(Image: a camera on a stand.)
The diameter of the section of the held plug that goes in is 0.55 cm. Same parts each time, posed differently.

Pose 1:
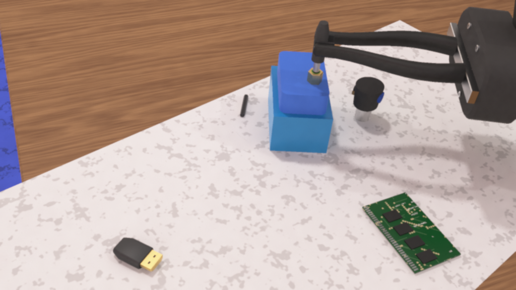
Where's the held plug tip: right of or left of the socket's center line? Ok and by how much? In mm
0.0 mm
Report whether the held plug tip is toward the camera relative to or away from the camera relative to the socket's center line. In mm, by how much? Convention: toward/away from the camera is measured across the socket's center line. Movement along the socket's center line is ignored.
0.0 mm
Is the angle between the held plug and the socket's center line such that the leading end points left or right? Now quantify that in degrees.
0.0°
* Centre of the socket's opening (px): [315, 71]
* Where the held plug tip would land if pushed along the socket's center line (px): [315, 71]
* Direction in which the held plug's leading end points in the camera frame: [-0.07, 0.75, 0.66]
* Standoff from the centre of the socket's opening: 0.1 mm

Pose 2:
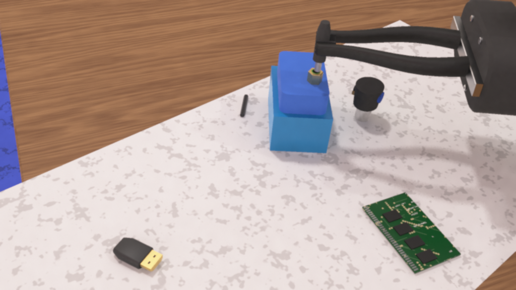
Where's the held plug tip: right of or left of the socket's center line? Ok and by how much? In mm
Right, 1.1 mm
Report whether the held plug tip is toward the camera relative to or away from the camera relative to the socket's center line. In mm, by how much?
Toward, 0.4 mm
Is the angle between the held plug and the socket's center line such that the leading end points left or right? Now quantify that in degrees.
0.0°
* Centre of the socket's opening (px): [315, 71]
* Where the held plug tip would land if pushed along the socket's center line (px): [317, 71]
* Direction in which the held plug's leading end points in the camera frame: [-0.07, 0.75, 0.66]
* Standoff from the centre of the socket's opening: 0.9 mm

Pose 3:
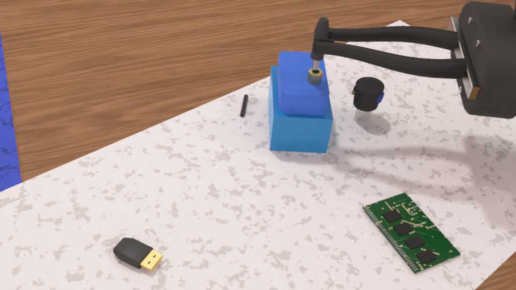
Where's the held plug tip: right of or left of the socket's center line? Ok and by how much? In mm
Left, 1.3 mm
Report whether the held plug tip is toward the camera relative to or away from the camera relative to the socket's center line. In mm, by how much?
Toward, 1.1 mm
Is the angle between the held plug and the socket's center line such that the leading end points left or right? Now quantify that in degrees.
Left, 1.3°
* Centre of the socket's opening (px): [315, 71]
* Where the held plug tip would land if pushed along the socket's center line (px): [314, 71]
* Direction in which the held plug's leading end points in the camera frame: [-0.10, 0.76, 0.64]
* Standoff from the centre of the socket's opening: 2.9 mm

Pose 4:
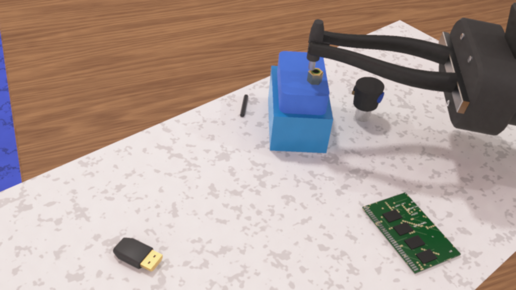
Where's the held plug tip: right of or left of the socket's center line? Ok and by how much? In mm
Left, 4.0 mm
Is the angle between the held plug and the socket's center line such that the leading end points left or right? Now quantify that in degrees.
0.0°
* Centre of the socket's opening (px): [315, 71]
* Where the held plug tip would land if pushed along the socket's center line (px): [311, 70]
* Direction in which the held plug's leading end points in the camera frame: [-0.06, 0.72, 0.70]
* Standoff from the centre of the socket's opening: 1.7 mm

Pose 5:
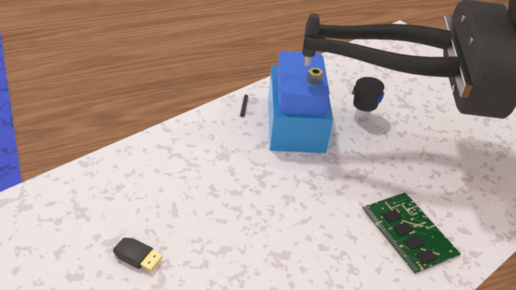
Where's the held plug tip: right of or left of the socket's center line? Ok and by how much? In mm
Left, 8.2 mm
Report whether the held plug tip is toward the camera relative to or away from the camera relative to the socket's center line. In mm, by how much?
Toward, 5.8 mm
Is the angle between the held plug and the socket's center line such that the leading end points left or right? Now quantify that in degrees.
Left, 0.2°
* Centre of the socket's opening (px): [315, 71]
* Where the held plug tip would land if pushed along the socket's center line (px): [305, 73]
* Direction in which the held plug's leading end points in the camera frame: [-0.07, 0.72, 0.69]
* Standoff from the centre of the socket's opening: 8.7 mm

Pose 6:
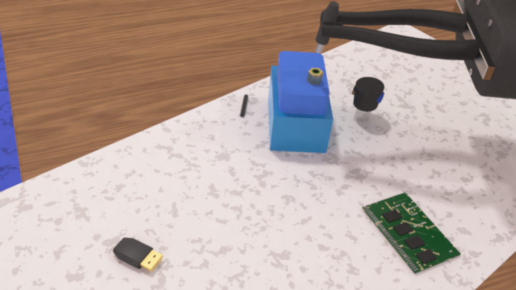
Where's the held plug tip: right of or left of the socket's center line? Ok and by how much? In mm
Left, 0.9 mm
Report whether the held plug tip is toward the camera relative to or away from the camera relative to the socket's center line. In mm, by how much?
Toward, 0.9 mm
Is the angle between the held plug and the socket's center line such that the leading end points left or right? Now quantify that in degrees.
Left, 8.2°
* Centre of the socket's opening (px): [315, 71]
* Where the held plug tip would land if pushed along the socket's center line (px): [314, 71]
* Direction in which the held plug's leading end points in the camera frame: [-0.20, 0.67, 0.71]
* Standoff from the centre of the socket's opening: 19.1 mm

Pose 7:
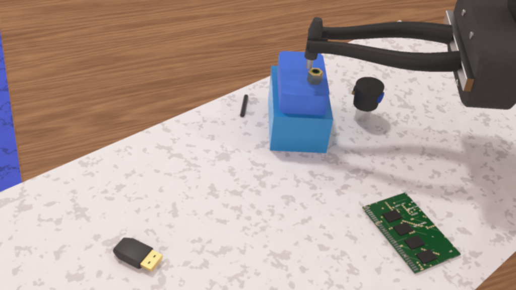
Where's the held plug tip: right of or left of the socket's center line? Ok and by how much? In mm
Left, 6.5 mm
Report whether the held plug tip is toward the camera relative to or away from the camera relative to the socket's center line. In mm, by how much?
Away, 0.9 mm
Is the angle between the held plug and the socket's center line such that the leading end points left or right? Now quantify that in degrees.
Left, 1.9°
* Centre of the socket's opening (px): [315, 71]
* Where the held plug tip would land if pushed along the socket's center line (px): [308, 69]
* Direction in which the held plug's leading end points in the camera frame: [-0.11, 0.75, 0.65]
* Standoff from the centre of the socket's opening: 1.4 mm

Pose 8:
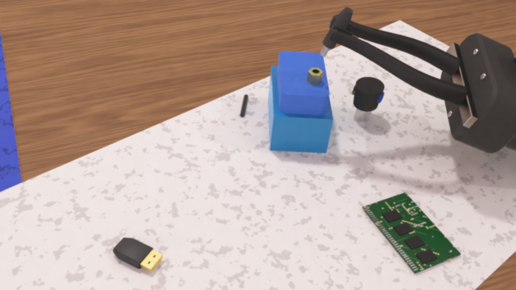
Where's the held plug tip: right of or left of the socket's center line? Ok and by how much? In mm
Right, 2.9 mm
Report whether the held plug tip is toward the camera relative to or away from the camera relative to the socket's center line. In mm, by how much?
Away, 0.7 mm
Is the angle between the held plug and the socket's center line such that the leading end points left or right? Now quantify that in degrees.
Left, 18.3°
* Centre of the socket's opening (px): [315, 71]
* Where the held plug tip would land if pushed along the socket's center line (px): [319, 71]
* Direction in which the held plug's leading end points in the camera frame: [-0.37, 0.65, 0.66]
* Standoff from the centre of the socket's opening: 16.0 mm
